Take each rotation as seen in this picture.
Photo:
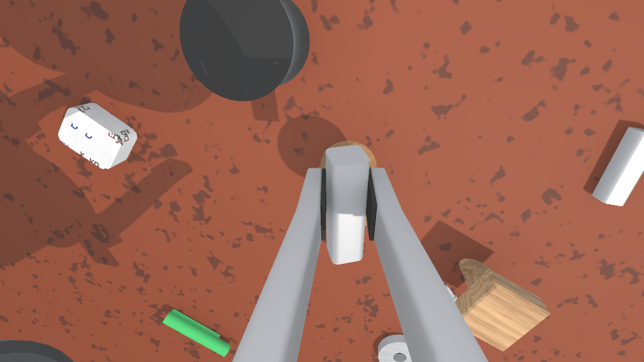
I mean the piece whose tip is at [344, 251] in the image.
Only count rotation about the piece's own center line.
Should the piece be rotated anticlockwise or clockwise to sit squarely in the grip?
clockwise
